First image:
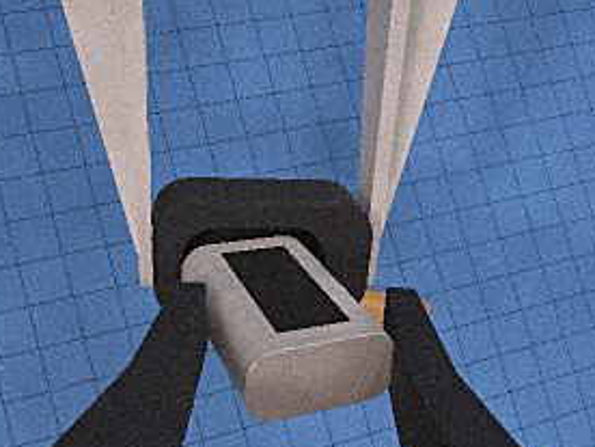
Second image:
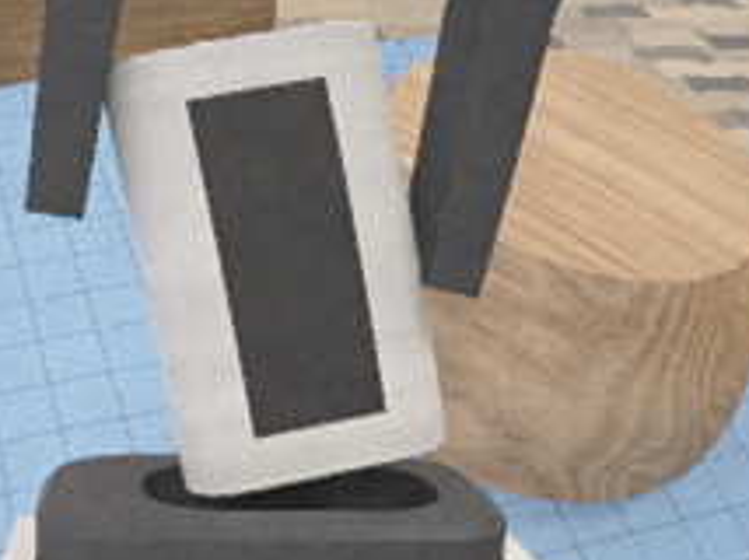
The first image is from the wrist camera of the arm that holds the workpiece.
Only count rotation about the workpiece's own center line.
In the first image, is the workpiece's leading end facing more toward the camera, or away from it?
away
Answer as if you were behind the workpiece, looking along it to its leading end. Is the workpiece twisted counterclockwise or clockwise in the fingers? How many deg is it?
clockwise, 1°
